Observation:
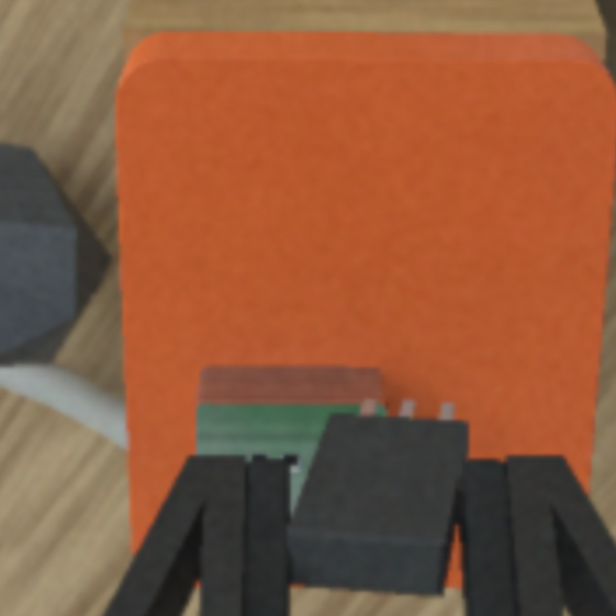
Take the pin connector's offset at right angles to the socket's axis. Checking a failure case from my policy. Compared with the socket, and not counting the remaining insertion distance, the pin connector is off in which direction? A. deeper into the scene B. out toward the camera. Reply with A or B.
B
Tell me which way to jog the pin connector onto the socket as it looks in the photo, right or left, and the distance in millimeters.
Left, 8.8 millimeters
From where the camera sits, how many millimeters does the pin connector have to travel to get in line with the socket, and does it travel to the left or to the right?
8.8 mm, to the left
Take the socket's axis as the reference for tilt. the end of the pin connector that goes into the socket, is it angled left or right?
right
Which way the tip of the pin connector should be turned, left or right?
It should be turned to the left.
